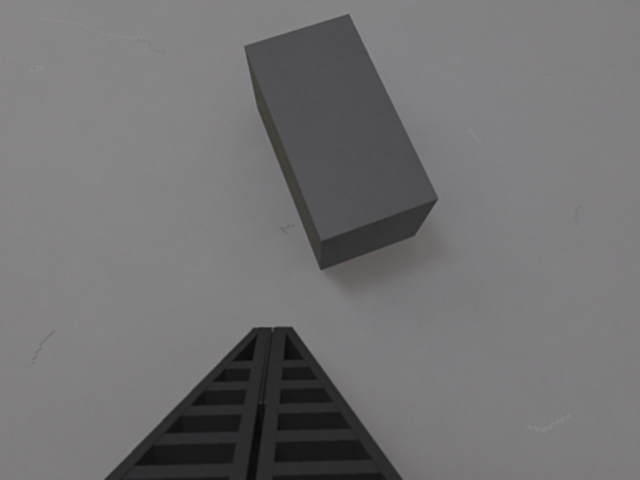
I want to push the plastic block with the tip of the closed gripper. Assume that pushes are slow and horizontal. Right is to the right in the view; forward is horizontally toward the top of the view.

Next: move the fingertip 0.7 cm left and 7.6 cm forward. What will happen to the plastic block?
It slides, and turns clockwise by about 10° (seen from above).
